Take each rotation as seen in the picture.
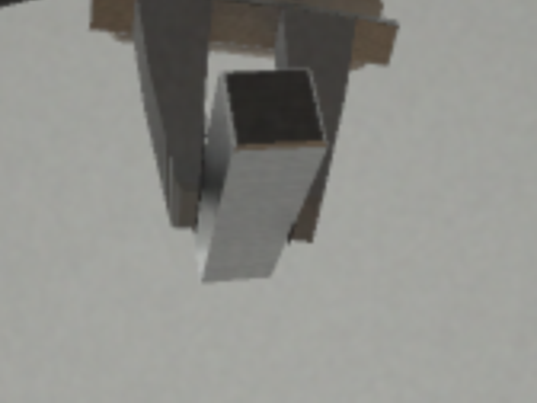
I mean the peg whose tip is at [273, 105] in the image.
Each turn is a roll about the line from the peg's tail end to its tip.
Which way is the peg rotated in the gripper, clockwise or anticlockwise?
anticlockwise

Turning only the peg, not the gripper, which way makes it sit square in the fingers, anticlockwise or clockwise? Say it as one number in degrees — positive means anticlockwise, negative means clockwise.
-12
